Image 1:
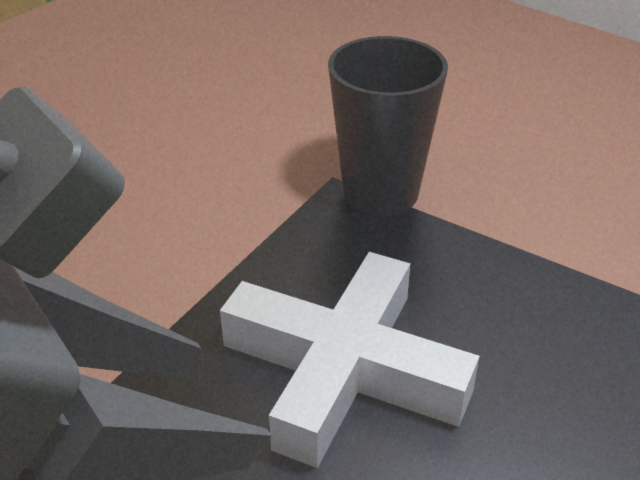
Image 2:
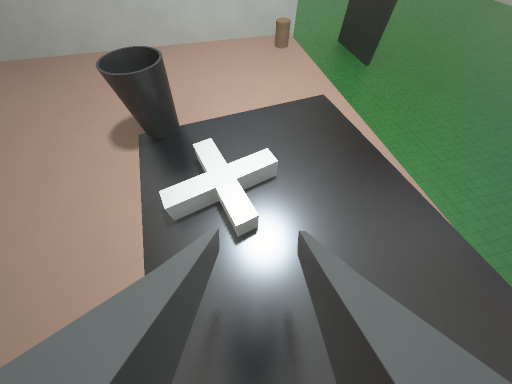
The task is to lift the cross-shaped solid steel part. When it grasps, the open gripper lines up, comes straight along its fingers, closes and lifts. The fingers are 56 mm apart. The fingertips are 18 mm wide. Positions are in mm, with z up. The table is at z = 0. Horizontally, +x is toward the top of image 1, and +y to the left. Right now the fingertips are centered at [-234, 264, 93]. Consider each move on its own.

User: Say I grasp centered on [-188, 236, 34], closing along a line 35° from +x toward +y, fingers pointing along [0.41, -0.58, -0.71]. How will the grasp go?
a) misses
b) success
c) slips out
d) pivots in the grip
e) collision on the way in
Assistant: c

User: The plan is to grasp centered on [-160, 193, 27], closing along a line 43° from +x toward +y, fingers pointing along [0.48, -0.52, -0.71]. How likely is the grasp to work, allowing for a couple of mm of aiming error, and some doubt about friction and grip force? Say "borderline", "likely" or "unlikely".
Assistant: unlikely

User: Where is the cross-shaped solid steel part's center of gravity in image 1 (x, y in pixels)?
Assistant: [345, 350]

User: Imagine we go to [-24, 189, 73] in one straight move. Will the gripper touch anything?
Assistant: No.

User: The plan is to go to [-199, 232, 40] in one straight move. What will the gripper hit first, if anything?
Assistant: Nothing

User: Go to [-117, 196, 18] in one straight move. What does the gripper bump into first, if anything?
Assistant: The cross-shaped solid steel part

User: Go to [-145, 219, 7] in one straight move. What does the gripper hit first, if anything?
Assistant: The cross-shaped solid steel part

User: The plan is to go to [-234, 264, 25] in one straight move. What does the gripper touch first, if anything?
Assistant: Nothing
